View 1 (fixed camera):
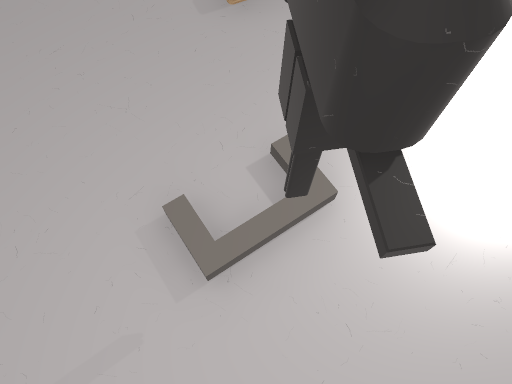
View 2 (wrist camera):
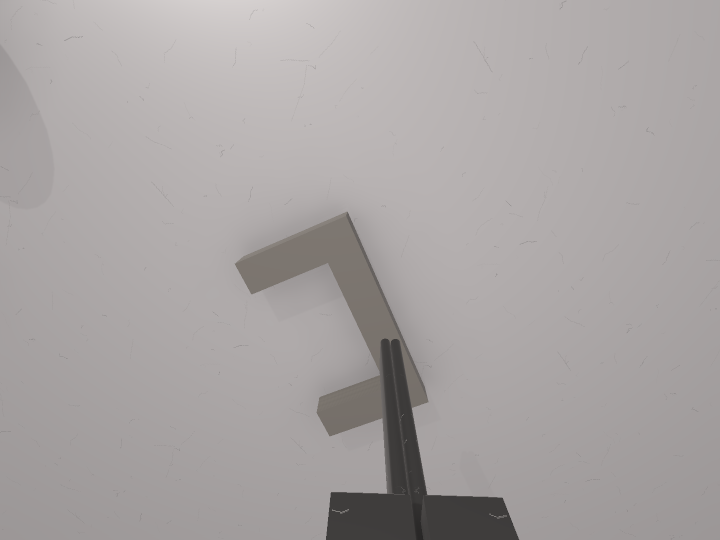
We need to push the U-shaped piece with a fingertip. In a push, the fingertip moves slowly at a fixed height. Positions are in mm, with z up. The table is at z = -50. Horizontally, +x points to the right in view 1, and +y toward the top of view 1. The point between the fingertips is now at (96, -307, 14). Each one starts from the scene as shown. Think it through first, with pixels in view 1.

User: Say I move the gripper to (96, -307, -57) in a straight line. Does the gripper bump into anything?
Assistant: Path of the gripper's tip: (295, 191) to (284, 234)
Height above the table: 64 mm to -7 mm
After 52 mm, a finger hits the U-shaped piece at (278, 227).
Answer: Yes.

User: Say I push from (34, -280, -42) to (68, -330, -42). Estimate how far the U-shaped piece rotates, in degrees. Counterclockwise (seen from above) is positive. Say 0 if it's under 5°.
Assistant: Center of mass: (257, 211)
Path: (195, 189) to (243, 260)
Looking along the push, its line passes 27 mm right of the center of mass.
Pushing on the right turns it counterclockwise.
Answer: 19

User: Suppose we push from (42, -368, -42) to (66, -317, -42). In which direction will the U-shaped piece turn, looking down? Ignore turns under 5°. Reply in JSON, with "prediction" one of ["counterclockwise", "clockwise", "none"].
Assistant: Center of mass: (257, 211)
Path: (199, 322) to (241, 241)
The line of the push goes through the center of mass.
The fingertip meets that side 60° from head-on, so it slides along it, and the force ends up left of the center of mass.
That turns it clockwise.
Answer: {"prediction": "clockwise"}

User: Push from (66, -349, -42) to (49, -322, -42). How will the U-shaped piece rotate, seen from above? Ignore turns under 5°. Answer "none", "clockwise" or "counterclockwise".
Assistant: Center of mass: (257, 211)
Path: (240, 290) to (215, 247)
Looking along the push, its line passes 38 mm left of the center of mass.
Pushing on the left turns it clockwise.
Answer: clockwise

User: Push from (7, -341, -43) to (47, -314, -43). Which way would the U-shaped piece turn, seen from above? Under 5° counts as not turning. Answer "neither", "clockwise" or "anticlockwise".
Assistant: Center of mass: (257, 211)
Path: (147, 277) to (213, 236)
Looking along the push, its line passes 1 mm left of the center of mass.
That leaves almost no lever to turn it.
Answer: neither

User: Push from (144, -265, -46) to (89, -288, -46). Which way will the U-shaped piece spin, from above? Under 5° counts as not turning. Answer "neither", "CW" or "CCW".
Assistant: Center of mass: (257, 211)
Path: (351, 174) to (275, 202)
Looking along the push, its line passes 2 mm right of the center of mass.
That leaves almost no lever to turn it.
Answer: neither
